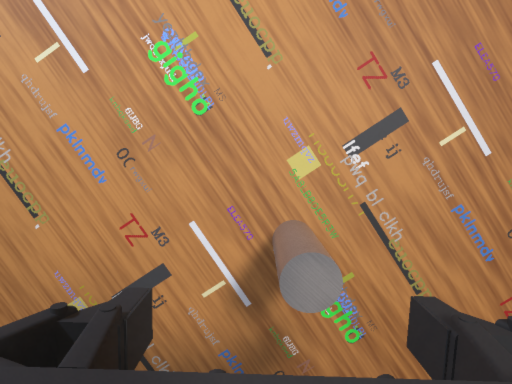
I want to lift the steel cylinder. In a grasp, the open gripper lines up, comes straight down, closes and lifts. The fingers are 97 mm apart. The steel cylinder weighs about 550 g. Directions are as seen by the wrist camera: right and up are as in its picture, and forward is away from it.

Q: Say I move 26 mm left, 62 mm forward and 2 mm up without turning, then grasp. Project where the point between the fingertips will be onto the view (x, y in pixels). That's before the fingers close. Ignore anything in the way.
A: [226, 271]

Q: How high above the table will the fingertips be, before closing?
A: 64 mm

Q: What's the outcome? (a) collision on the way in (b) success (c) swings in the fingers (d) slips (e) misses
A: a

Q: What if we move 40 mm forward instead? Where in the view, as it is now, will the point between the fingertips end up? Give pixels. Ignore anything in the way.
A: [274, 285]

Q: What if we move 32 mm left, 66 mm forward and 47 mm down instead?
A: [217, 350]
